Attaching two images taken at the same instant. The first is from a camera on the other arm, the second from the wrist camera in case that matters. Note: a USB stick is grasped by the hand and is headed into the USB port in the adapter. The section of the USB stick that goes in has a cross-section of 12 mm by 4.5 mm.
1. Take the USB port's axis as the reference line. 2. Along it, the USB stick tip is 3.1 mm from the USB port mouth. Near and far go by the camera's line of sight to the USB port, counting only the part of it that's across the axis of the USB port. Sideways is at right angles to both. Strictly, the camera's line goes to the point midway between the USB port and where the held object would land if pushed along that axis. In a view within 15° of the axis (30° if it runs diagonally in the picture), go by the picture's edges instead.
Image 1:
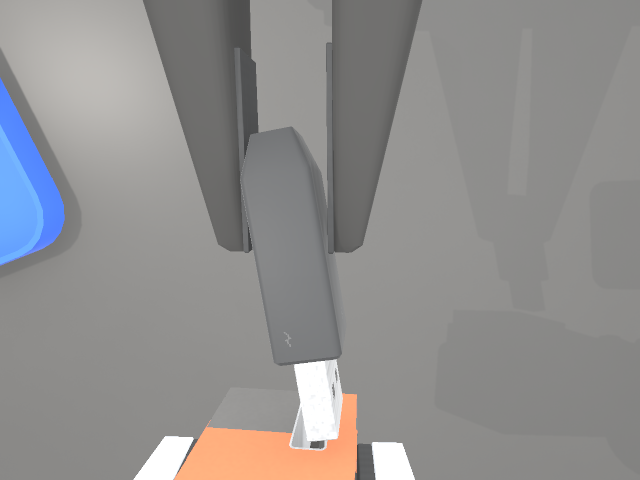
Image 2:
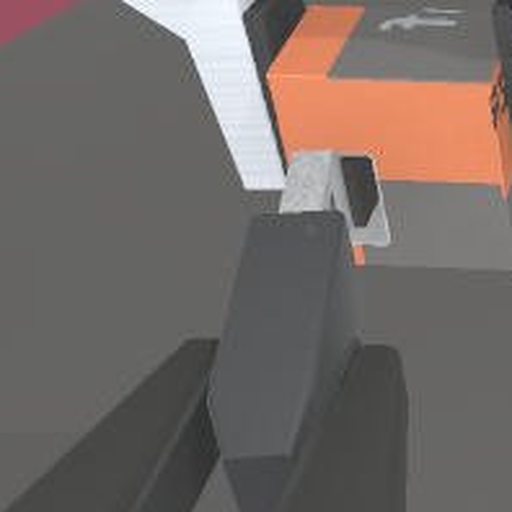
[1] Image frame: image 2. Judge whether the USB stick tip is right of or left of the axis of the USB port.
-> Left

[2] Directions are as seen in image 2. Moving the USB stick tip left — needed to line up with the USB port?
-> No

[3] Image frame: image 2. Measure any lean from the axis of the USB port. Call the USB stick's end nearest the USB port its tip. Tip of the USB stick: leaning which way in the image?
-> Left

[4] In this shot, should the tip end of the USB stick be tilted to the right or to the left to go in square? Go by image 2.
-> It should be tilted to the right.

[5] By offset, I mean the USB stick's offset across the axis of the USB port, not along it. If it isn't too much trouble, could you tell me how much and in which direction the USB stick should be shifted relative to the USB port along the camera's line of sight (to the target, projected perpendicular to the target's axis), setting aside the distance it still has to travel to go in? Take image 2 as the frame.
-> 1.5 mm away from the camera

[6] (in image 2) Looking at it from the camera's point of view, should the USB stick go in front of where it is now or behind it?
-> behind

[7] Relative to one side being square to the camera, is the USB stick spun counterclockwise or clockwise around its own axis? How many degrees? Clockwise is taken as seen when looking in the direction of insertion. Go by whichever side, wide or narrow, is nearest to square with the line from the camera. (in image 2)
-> 18 degrees counterclockwise
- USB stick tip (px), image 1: (326,418)
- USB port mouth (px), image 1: (312,423)
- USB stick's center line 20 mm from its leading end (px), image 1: (305,294)
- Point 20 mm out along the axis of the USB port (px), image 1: (312,307)
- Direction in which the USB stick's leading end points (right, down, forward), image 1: [0.17, 0.98, 0.08]
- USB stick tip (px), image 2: (322,191)
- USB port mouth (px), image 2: (358,199)
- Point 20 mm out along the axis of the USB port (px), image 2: (304,309)
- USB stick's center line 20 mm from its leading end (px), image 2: (299,310)
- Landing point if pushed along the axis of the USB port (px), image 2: (330,175)
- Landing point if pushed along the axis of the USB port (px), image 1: (326,436)
